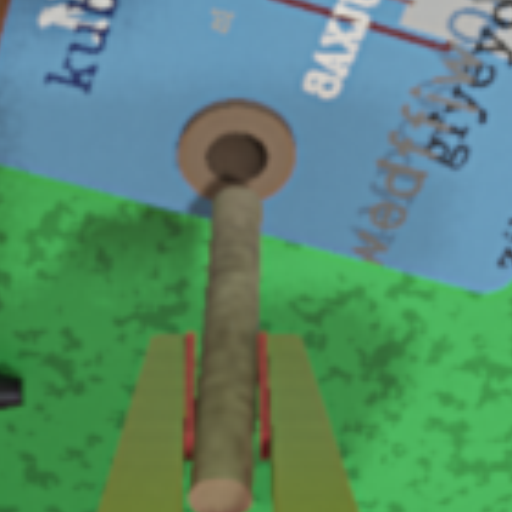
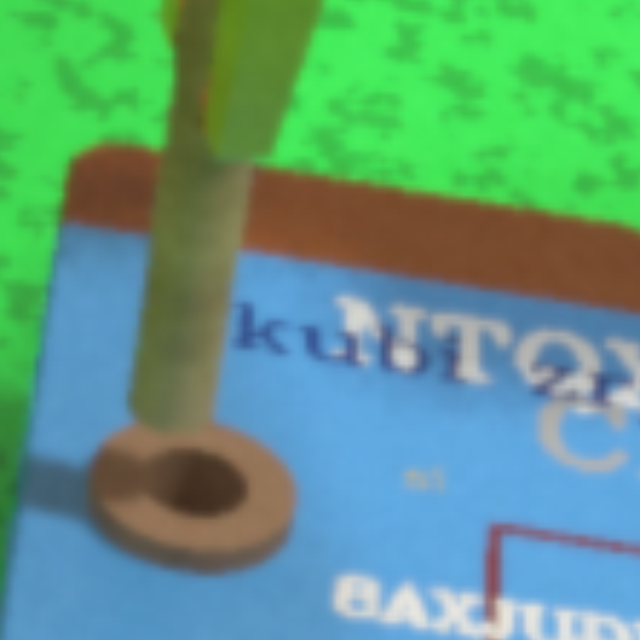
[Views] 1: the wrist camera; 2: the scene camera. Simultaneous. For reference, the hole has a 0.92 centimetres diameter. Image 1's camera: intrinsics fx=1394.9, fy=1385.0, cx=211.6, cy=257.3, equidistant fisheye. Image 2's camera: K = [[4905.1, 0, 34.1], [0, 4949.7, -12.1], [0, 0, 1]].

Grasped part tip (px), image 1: (237, 207)
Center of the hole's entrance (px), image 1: (236, 157)
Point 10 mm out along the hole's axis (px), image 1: (237, 197)
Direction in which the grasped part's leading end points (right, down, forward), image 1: [0.05, -0.62, 0.78]
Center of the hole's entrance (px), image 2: (194, 482)
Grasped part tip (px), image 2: (170, 408)
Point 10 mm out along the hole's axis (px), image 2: (212, 385)
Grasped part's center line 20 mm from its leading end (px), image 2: (201, 201)
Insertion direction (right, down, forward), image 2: [-0.13, 0.84, 0.53]
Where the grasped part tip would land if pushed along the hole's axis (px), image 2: (156, 484)
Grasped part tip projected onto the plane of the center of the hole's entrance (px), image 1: (237, 176)
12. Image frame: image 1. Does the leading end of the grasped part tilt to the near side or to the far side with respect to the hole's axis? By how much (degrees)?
Near side, 1°
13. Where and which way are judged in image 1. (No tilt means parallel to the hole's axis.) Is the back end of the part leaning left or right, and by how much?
Left, 2°
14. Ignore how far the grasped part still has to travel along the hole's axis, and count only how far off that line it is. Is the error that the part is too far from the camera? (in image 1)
Yes
